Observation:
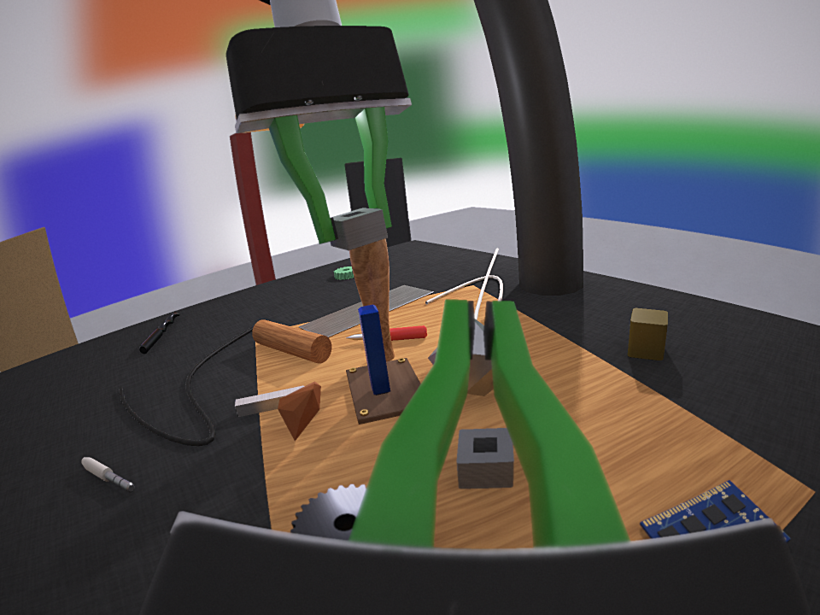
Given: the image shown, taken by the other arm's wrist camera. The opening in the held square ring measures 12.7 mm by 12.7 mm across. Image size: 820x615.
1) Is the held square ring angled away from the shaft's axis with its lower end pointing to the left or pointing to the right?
right
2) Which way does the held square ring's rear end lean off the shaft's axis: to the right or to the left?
left
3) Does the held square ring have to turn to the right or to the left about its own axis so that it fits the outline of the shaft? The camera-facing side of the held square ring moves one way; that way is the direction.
left
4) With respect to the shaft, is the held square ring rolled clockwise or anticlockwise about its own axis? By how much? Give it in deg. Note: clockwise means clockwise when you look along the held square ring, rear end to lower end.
19° anticlockwise
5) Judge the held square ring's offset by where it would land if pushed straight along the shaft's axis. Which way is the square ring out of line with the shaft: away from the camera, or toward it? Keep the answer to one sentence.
It is out of line away from the camera.
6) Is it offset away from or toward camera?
Away
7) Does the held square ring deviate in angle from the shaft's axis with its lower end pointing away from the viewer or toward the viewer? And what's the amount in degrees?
0°
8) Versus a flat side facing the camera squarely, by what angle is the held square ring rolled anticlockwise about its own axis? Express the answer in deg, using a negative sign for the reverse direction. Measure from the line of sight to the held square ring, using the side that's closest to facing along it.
24
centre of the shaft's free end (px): [367, 307]
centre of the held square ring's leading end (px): [358, 241]
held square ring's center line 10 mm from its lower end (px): [355, 227]
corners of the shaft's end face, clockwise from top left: [360, 306], [372, 304], [374, 308], [362, 310]
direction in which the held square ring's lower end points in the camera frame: [0.18, 0.92, 0.36]
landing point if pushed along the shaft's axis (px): [368, 303]
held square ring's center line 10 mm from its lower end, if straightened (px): [356, 226]
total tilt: 4°
